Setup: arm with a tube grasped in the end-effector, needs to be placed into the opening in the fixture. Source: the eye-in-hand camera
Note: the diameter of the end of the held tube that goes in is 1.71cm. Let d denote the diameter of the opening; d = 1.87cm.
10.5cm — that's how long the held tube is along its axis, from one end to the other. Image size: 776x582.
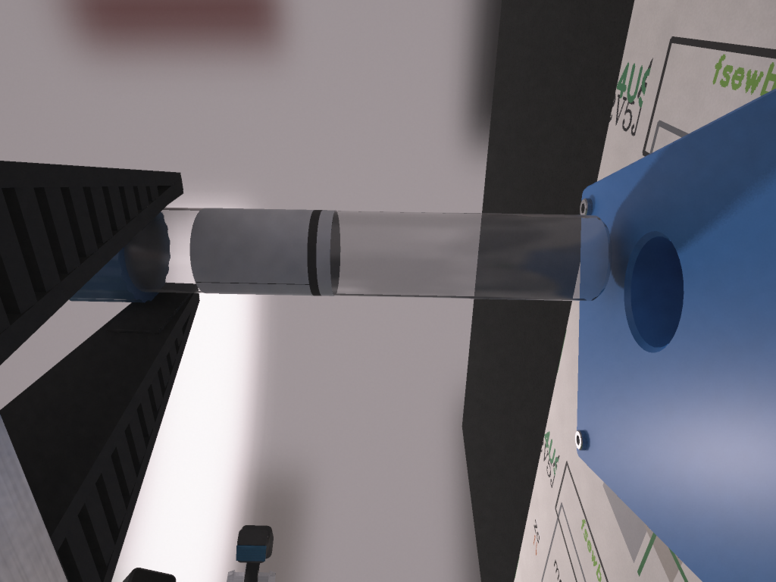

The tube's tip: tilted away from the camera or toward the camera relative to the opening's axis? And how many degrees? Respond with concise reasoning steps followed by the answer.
Tip at (595, 258)
50 mm back along its center line: (345, 253)
If it were straight, that would be at (345, 255)
The difference has a component of 0.6 px toward the camera
At about 0.62 px/mm, that's 0.6 / 0.62 = 1.0 mm
Its tail end leans asin(1.0 / 50) = 1° that way, so its tip points away from the camera
Answer: Away, 1°
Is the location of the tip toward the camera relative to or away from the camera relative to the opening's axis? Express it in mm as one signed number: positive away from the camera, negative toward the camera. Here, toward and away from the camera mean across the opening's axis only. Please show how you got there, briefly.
Tip at (595, 258), opening at (650, 291)
Gap along the axis ≈ 3.6 mm
Pushed straight in, it lands at (613, 258)
Its miss has a component of 37.1 px away from the camera
Scale that way ≈ 2.43 px/mm
Offset = 37.1 / 2.43 = 15.3 mm
Answer: 15.3
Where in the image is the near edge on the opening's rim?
(680, 294)
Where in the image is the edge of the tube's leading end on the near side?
(612, 257)
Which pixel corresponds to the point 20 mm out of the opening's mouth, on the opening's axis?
(530, 290)
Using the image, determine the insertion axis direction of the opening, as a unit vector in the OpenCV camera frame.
[1.00, 0.01, -0.03]
